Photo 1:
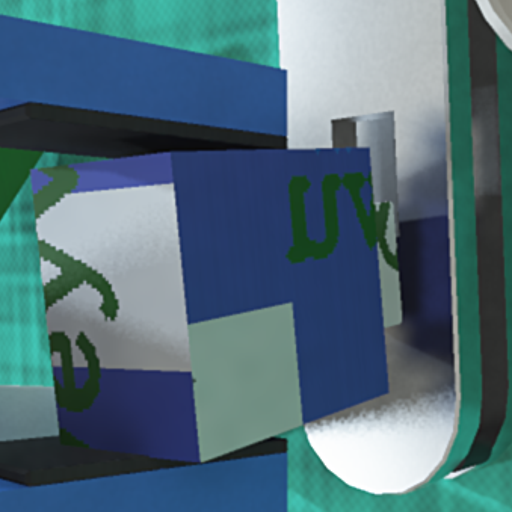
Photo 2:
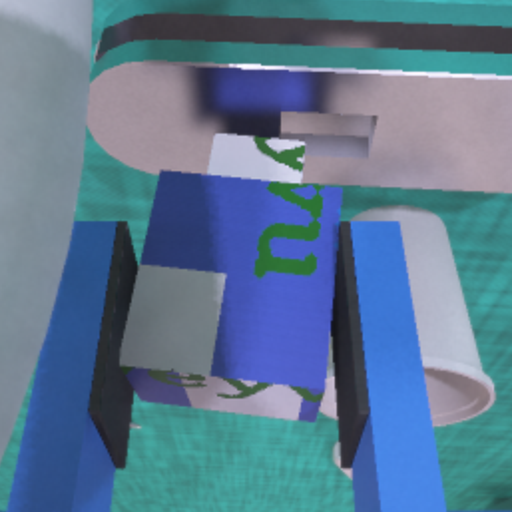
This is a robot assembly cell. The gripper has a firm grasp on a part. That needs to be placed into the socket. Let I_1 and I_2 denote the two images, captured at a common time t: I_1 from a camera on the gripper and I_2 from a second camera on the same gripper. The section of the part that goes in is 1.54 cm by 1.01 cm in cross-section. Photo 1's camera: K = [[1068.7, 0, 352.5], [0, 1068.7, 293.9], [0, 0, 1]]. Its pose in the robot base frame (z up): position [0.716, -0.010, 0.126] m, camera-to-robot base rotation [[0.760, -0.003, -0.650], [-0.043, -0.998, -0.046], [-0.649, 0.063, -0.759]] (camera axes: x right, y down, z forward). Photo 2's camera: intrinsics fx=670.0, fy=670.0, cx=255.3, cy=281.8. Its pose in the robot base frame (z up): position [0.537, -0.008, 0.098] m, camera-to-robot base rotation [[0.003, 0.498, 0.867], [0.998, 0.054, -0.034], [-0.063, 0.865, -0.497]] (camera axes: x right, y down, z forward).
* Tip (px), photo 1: (366, 263)
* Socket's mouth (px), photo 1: (364, 176)
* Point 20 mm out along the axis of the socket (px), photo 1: (255, 173)
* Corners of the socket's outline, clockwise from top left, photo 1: (330, 119), (394, 110), (399, 236), (336, 239)
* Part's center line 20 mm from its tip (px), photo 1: (267, 281)
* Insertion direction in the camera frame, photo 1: [0.65, -0.06, 0.76]
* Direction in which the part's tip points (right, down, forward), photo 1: [0.57, -0.13, 0.81]
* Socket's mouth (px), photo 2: (326, 135)
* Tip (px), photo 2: (260, 153)
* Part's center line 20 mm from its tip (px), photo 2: (245, 255)
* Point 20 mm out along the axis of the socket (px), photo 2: (325, 231)
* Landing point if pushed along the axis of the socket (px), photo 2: (261, 141)
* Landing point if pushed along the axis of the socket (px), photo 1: (380, 262)

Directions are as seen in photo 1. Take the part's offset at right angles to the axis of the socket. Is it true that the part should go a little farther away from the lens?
Yes

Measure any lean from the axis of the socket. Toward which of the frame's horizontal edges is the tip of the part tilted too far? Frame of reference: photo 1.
Toward the top edge

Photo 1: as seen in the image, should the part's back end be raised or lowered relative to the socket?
it should be raised.

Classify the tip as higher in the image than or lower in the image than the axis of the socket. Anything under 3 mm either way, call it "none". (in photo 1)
Lower

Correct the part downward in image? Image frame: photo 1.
No

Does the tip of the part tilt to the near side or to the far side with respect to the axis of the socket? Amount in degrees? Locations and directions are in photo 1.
Far side, 5°

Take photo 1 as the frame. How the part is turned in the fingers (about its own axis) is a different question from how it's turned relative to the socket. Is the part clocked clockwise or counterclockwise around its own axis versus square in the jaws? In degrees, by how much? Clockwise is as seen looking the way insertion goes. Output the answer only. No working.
Counterclockwise, 1°
